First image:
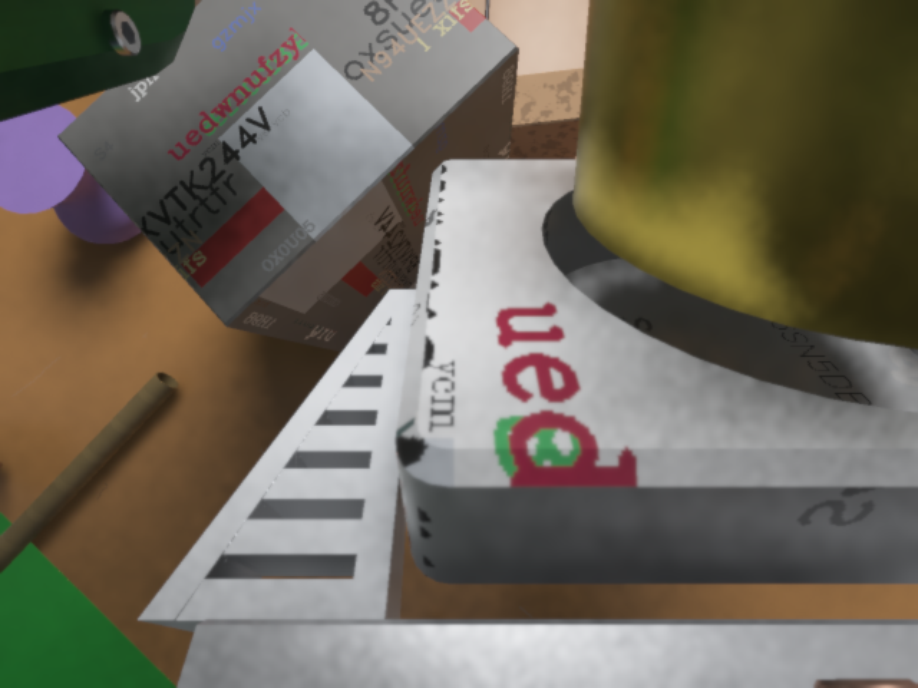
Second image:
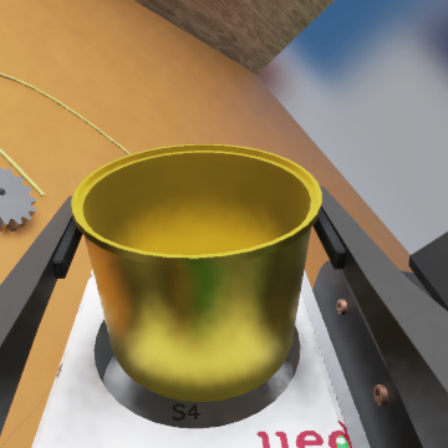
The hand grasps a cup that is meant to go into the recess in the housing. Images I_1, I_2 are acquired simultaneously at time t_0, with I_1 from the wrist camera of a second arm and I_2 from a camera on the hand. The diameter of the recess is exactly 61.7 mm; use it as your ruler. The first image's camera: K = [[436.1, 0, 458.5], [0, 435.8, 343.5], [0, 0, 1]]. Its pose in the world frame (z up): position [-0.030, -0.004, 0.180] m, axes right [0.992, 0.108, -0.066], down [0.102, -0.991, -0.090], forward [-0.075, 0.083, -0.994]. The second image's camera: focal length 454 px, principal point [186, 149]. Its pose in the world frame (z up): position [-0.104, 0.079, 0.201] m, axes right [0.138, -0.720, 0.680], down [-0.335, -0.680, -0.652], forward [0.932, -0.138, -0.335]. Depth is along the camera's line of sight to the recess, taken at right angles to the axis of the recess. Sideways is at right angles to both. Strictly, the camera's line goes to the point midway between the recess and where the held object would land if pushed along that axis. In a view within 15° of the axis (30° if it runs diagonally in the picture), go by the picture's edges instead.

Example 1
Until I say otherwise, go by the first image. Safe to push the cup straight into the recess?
Yes. It's lined up and straight, so slide it straight in.
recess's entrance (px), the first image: [768, 244]
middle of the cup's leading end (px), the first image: [787, 216]
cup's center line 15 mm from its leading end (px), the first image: [854, 81]
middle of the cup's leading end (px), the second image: [200, 323]
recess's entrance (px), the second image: [196, 334]
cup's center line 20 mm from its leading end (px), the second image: [198, 267]
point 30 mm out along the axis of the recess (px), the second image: [192, 250]
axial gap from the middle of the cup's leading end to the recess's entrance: 4.7 mm
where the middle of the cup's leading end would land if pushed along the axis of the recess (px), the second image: [201, 335]
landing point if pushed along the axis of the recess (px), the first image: [770, 249]
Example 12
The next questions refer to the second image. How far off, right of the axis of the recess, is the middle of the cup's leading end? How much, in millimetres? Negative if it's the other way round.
+1.5
